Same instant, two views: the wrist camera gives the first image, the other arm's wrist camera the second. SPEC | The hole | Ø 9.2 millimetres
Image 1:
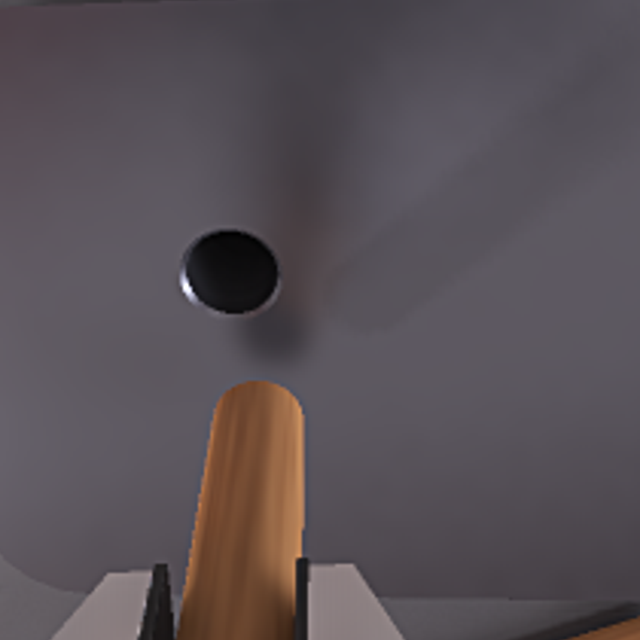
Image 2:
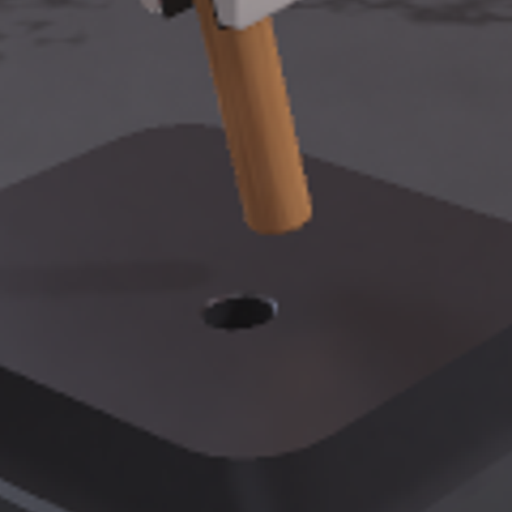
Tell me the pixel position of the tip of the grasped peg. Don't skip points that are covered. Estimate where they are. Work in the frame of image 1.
[258, 417]
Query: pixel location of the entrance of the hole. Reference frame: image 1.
[231, 275]
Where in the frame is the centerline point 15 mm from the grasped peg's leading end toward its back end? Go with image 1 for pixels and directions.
[250, 511]
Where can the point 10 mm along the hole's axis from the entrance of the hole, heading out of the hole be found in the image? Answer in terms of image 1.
[217, 327]
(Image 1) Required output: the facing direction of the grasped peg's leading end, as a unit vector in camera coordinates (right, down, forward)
[0.02, -0.30, 0.95]
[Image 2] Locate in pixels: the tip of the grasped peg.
[280, 221]
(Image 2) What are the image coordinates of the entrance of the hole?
[238, 310]
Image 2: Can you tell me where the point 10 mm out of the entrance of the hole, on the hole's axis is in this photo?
[229, 240]
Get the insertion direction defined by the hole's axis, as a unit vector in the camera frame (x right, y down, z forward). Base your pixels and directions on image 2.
[0.01, 0.83, 0.55]
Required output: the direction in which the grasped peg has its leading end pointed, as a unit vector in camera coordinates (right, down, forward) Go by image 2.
[0.11, 0.81, 0.58]
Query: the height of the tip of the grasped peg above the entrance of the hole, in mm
7.3
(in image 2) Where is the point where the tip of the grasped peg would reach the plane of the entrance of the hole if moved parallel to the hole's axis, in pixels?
[285, 272]
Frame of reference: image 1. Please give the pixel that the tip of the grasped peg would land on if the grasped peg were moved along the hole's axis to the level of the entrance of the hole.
[265, 374]
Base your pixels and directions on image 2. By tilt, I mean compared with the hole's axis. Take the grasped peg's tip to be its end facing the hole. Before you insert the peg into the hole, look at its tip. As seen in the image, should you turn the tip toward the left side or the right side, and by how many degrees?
The left side, 6 degrees
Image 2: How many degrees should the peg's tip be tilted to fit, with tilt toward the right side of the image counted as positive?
-6°
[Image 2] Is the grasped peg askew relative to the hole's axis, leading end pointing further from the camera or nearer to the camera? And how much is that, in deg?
1 degree further
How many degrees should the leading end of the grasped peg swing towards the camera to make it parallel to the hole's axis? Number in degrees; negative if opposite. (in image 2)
+1
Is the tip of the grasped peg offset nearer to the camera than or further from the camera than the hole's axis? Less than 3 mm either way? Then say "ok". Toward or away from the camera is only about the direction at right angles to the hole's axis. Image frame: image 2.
further
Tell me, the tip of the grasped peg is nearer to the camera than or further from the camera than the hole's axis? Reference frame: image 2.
further
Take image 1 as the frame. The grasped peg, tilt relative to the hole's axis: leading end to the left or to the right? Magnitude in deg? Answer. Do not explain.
2 degrees left
